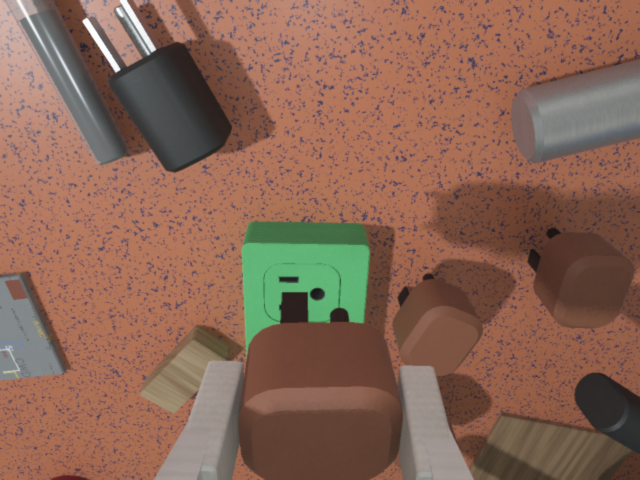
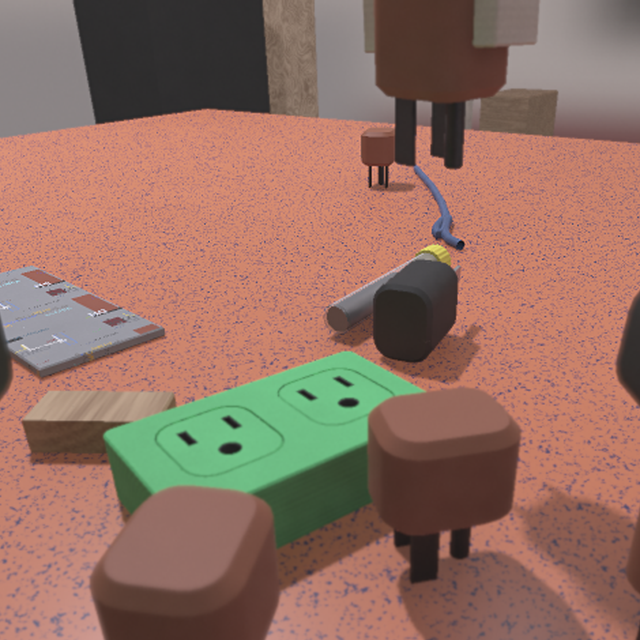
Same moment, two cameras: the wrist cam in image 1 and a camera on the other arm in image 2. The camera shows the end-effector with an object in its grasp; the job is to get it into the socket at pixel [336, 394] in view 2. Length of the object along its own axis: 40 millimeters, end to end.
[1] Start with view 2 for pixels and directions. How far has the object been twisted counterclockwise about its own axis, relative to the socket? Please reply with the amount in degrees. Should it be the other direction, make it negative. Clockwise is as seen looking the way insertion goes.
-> 1.0
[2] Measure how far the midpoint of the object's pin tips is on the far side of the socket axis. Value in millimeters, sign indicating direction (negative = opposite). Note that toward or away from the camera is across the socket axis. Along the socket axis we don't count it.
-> 17.6
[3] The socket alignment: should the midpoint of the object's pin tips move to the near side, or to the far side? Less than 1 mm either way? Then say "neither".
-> near side
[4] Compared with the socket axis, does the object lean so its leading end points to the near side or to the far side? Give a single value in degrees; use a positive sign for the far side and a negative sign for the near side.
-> 1.8
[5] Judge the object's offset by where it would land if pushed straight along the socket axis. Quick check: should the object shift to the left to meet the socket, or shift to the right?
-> It should shift to the left.
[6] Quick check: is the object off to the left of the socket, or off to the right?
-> It's off to the right.
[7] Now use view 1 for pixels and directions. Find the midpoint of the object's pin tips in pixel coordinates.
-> (315, 314)
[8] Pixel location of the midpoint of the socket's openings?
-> (302, 294)
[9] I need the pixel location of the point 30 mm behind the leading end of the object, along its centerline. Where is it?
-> (319, 406)
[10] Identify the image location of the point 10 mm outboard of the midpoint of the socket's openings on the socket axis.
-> (301, 308)
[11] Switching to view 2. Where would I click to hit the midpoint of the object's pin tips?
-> (436, 164)
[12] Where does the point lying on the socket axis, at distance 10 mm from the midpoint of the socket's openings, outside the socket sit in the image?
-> (334, 362)
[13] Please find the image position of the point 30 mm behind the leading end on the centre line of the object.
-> (440, 32)
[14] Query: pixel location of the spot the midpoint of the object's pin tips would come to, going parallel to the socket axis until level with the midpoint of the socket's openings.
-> (428, 367)
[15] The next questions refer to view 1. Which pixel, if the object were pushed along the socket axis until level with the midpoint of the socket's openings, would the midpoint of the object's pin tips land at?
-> (313, 218)
